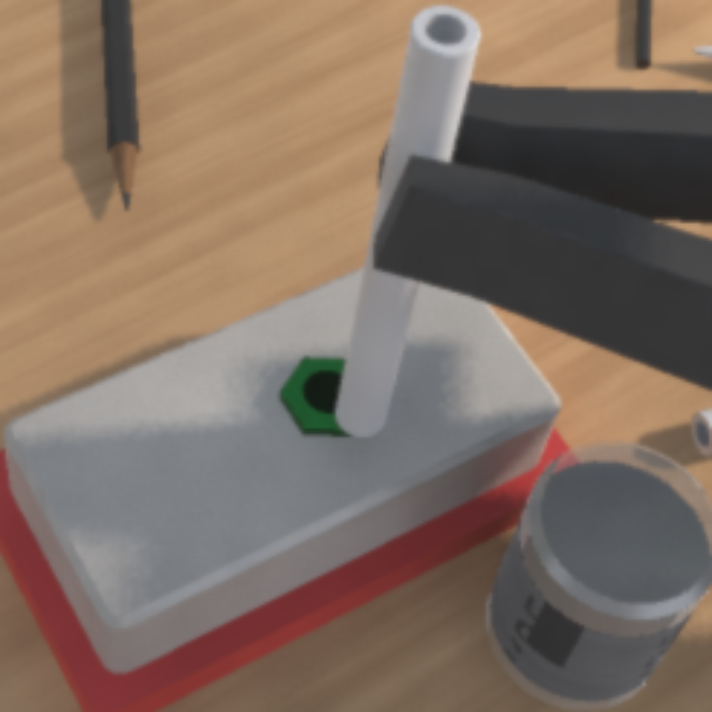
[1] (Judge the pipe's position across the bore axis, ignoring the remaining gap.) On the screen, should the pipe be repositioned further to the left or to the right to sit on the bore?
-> It should be repositioned further to the left.
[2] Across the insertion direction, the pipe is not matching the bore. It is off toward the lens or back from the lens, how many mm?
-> Toward the lens, 5.6 mm.
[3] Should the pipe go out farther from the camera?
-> Yes
